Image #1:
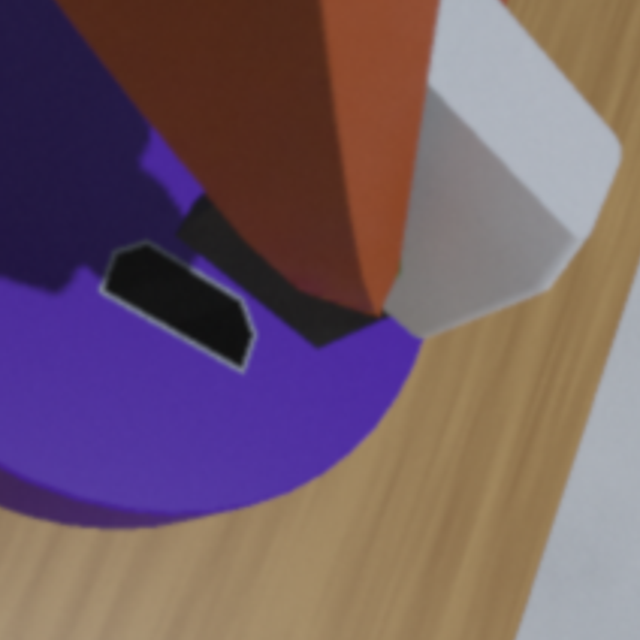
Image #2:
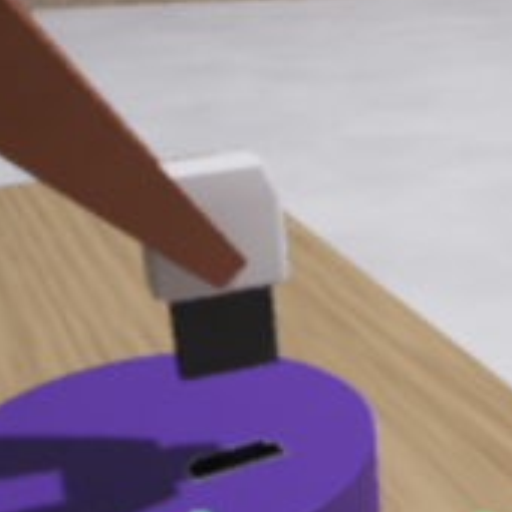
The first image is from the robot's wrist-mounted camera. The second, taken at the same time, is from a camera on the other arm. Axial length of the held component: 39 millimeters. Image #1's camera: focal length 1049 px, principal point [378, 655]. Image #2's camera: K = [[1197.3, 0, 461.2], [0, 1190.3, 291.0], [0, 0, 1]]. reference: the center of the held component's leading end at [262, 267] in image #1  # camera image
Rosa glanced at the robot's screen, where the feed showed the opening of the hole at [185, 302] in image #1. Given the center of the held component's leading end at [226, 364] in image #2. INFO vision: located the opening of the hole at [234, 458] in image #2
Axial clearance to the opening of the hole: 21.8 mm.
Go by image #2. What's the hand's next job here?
Twist the held component 8 deg counterclockwise, as seen from its back end. Shift the held component 0.001 m left and 0.003 m to the far side. Then slide it straight in.
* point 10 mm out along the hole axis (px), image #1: [222, 278]
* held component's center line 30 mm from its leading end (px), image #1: [442, 155]
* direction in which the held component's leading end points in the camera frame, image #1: [-0.57, 0.00, 0.82]
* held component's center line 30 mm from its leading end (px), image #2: [209, 215]
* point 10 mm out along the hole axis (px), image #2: [229, 413]
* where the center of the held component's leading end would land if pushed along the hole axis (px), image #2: [238, 464]
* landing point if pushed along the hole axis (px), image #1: [175, 321]
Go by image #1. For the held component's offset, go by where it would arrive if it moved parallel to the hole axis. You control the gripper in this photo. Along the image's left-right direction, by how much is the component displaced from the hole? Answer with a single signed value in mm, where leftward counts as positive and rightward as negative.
+1 mm
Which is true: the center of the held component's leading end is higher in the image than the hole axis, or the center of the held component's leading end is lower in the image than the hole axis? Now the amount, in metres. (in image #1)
lower, 0.003 m
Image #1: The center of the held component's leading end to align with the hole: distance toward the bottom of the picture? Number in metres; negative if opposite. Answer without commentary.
-0.003
